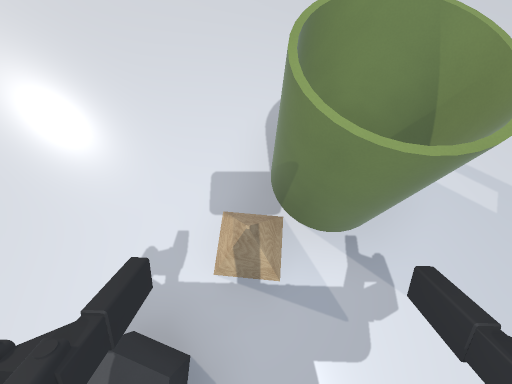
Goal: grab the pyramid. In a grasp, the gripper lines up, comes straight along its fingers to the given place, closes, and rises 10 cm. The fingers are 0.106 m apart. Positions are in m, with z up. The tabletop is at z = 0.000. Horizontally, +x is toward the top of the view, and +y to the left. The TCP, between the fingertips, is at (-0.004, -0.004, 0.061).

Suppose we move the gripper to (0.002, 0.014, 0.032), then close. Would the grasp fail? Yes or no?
Yes
